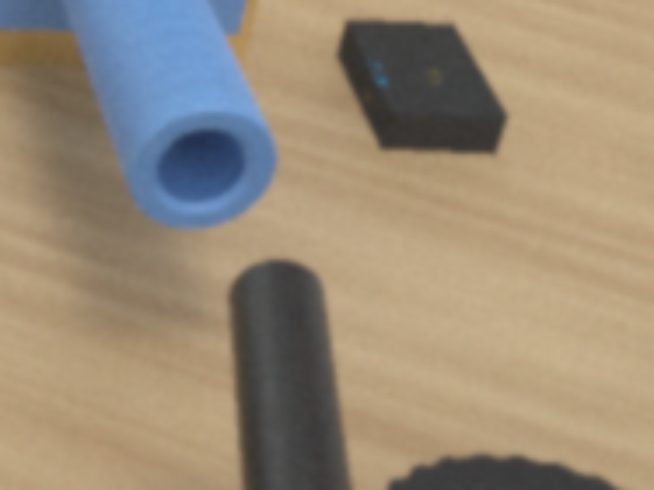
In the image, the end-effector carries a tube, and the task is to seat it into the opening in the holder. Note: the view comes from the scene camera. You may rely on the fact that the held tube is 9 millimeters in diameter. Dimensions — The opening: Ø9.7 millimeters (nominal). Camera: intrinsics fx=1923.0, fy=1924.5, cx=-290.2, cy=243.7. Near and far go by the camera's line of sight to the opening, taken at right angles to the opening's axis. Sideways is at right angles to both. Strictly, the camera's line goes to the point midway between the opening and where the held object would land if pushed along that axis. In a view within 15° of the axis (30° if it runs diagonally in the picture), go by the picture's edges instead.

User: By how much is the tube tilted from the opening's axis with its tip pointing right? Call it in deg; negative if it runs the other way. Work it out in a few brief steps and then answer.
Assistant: Tip at (276, 297)
20 mm back along its center line: (290, 431)
If it were straight, that would be at (335, 435)
The difference has a component of 39.6 px left
At about 11.74 px/mm, that's 39.6 / 11.74 = 3.4 mm
Its back end leans asin(3.4 / 20) = 10° that way, so its tip points right
=> 10

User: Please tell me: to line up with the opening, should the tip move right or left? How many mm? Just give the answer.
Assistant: 1.9 mm left

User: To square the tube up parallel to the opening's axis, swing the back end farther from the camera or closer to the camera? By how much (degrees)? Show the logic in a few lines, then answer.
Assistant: If it were straight, the tube would be seen about 41° from end-on
It's seen about 36° from end-on
Its back end leans 41 - 36 = 5° closer to the camera, so its tip points farther from the camera
=> 5 degrees farther

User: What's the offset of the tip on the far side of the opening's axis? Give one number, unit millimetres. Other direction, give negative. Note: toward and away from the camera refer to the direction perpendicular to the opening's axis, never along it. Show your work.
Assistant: Tip at (276, 297), opening at (203, 171)
Gap along the axis ≈ 27.2 mm
Pushed straight in, it lands at (210, 143)
Its miss has a component of 22.9 px closer to the camera
Scale that way ≈ 7.43 px/mm
Offset = 22.9 / 7.43 = 3.1 mm
=> -3.1

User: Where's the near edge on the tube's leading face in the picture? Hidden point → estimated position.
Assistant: (262, 261)

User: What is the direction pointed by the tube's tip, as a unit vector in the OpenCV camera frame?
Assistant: [0.17, -0.57, 0.80]
